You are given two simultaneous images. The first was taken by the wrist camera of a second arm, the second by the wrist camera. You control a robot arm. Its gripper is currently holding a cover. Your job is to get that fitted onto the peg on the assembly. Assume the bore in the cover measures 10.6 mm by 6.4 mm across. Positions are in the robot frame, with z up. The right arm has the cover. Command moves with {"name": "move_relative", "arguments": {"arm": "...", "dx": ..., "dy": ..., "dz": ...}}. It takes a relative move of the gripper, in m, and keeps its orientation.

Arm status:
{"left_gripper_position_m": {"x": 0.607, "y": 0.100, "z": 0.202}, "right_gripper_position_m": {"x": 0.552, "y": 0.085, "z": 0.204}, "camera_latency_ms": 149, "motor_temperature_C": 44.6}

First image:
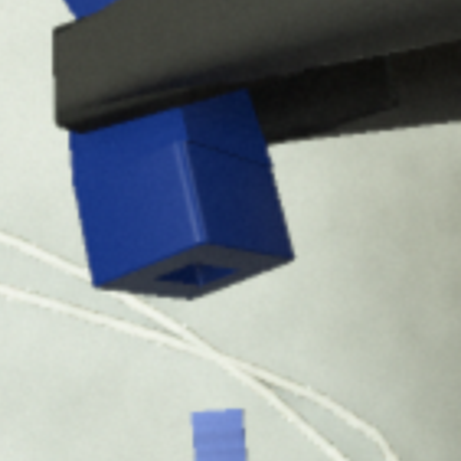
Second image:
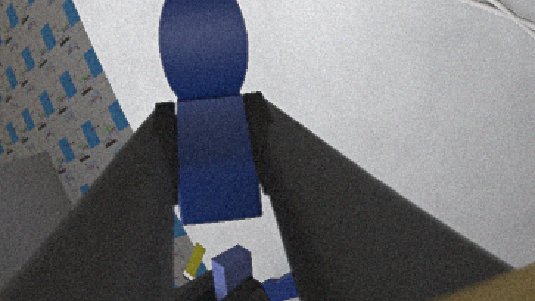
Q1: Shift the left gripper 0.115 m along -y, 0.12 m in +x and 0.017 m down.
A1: {"name": "move_relative", "arguments": {"arm": "left", "dx": 0.120, "dy": -0.115, "dz": -0.017}}
